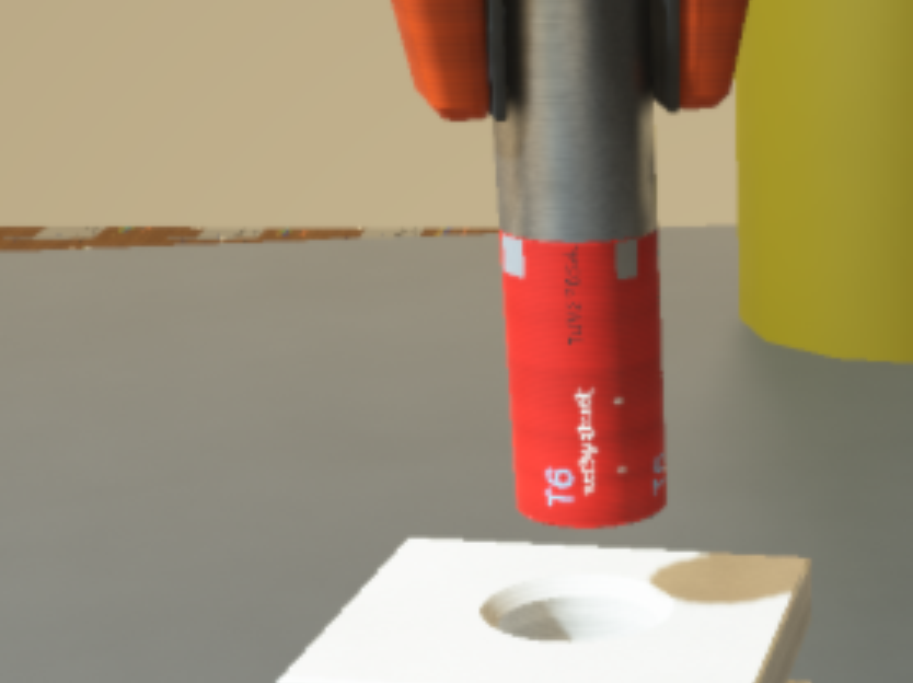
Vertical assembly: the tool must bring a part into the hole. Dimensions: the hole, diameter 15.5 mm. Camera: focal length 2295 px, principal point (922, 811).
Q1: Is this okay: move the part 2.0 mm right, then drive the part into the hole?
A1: No. That move goes the wrong way. Move the part 2.0 mm left. Then push it straight in.
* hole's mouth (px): (576, 607)
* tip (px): (592, 506)
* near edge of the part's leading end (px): (593, 530)
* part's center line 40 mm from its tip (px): (571, 73)
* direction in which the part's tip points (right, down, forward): [-0.02, 0.90, 0.44]
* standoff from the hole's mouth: 10.2 mm
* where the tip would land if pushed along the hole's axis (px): (597, 606)
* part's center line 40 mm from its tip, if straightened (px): (571, 73)
